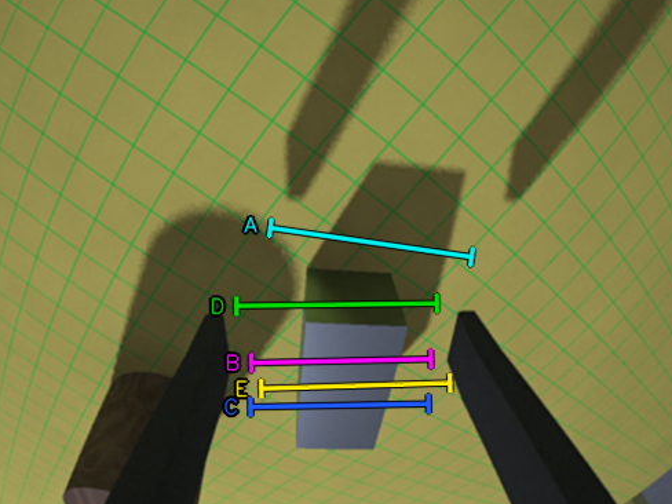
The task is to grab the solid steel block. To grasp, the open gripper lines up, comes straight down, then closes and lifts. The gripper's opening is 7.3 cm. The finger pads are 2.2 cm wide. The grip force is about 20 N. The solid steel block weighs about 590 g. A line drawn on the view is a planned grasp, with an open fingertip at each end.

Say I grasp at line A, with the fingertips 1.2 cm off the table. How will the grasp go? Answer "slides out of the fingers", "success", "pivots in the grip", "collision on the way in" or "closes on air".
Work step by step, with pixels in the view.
Open fingertips: (270, 227) and (471, 256)
Way in: clear.
Between the pads: nothing. They close 0.6 cm to the side of it.
Answer: closes on air
